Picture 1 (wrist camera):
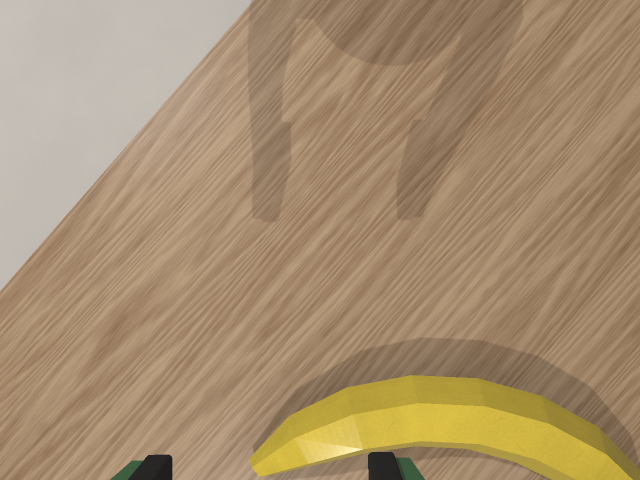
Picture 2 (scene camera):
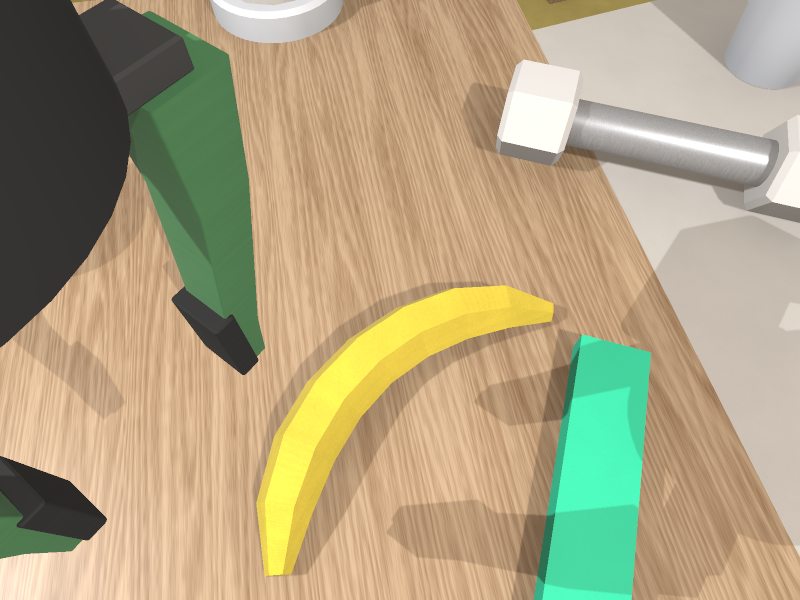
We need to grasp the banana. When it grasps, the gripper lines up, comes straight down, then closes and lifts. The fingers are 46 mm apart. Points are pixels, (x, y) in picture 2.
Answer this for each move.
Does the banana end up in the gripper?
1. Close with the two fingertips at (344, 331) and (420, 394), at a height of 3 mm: Yes.
